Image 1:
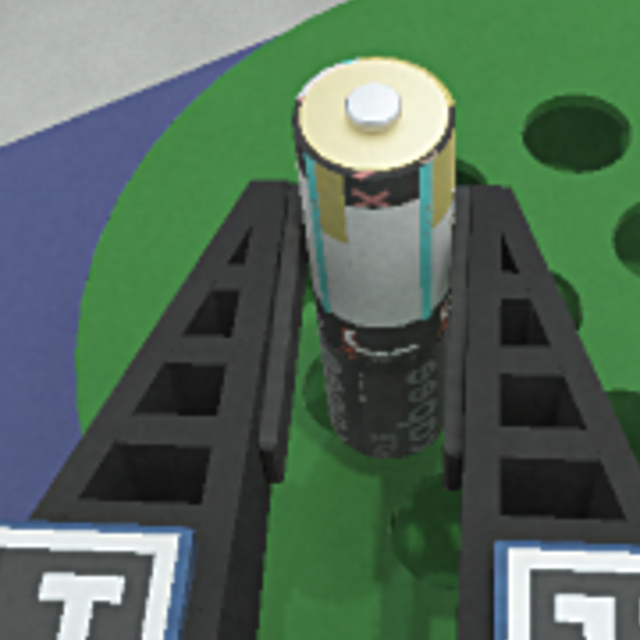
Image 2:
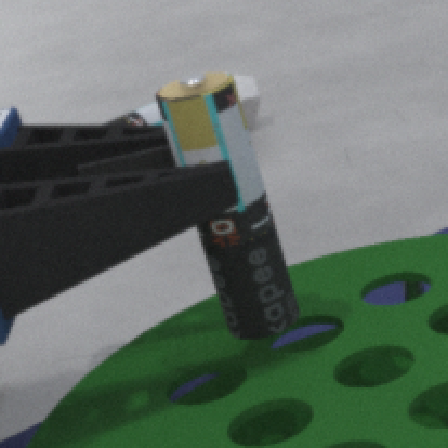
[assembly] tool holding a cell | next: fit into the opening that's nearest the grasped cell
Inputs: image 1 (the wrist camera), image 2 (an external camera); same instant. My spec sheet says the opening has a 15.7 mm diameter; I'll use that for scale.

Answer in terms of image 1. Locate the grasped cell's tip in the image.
(389, 408)

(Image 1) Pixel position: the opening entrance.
(364, 386)

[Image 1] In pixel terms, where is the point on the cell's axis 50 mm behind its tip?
(373, 113)

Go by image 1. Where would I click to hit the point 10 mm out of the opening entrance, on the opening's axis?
(358, 340)

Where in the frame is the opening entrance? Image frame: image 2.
(306, 333)

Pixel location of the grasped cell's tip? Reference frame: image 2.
(264, 322)

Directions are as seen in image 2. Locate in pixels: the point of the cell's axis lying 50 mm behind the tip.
(193, 84)

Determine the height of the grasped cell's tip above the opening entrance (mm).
6.2 mm

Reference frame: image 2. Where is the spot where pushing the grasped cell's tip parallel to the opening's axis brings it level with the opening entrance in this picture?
(271, 349)

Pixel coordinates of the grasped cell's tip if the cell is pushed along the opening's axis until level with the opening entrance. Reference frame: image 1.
(391, 435)

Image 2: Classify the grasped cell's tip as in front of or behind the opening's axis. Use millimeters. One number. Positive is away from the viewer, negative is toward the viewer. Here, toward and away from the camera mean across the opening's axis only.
-3.3

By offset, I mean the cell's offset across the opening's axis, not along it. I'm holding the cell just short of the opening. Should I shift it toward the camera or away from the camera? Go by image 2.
I should shift it away from the camera.

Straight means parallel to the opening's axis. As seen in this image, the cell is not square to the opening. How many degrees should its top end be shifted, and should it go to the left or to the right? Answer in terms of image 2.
2 degrees, to the right

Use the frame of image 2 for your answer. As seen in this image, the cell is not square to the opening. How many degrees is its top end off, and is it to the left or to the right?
2 degrees, to the left

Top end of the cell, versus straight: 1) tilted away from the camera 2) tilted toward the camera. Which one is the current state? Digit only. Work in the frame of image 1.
2

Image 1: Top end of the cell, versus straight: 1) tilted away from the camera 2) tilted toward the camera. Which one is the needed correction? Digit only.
1
